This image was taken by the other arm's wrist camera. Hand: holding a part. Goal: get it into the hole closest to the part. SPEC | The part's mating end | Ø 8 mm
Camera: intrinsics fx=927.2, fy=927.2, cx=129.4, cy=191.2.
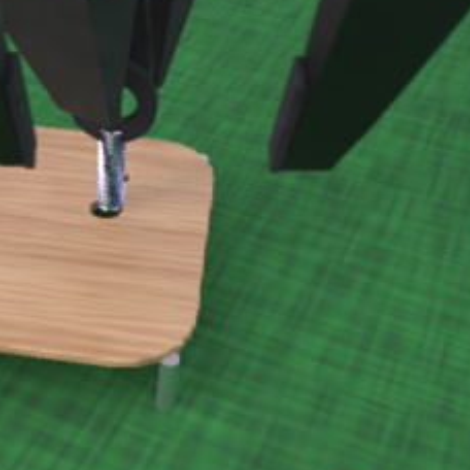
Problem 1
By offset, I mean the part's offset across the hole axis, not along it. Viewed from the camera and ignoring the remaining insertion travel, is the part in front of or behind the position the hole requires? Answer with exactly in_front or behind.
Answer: behind

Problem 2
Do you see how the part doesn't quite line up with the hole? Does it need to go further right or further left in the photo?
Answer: It needs to go further left.

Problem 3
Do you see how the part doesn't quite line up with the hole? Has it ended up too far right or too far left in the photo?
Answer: It's ended up too far right.

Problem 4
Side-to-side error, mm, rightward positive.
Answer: 1.4 mm
